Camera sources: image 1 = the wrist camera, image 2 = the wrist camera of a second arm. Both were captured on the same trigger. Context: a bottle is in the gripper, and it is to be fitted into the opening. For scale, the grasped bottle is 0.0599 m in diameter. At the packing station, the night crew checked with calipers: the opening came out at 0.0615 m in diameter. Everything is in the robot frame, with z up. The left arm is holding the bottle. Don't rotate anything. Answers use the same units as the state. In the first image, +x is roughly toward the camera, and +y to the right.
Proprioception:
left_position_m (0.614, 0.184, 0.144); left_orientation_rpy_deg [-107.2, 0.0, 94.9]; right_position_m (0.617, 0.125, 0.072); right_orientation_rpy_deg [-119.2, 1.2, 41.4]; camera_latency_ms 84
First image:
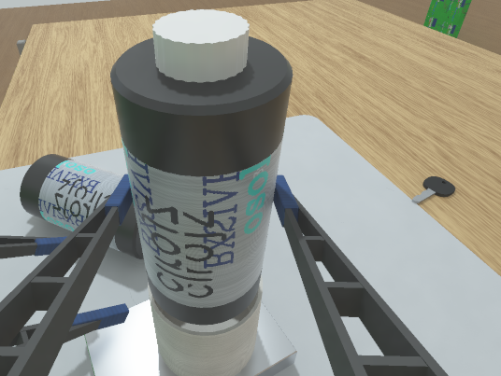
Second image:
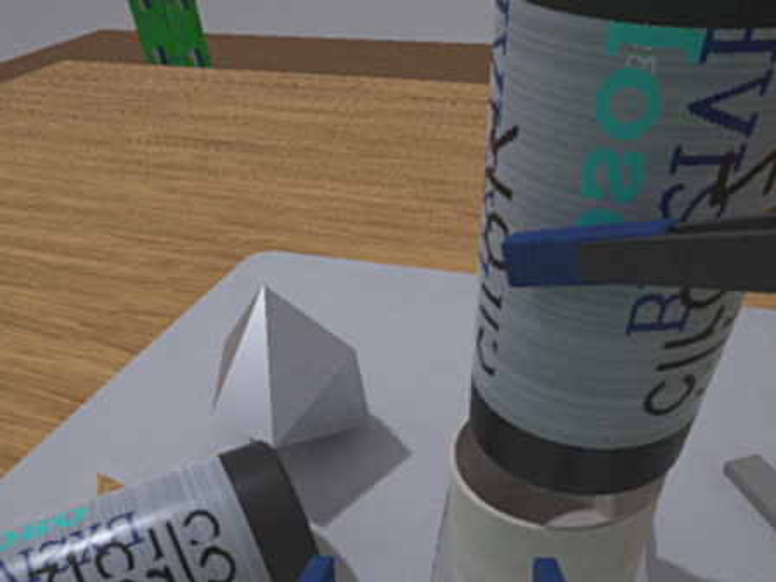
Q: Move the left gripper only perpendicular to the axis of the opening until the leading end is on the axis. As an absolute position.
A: (0.610, 0.184, 0.144)
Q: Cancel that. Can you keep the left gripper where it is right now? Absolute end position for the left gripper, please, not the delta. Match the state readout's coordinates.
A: (0.614, 0.184, 0.144)
